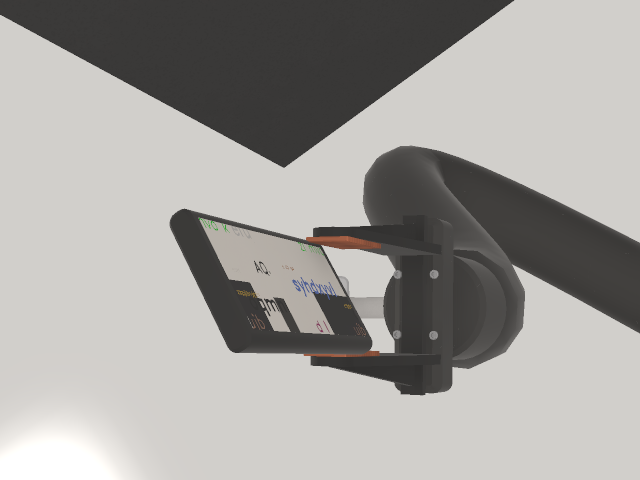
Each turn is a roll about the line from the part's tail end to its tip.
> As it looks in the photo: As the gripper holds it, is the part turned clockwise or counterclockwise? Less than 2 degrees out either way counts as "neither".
Counterclockwise
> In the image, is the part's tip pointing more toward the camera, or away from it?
Toward
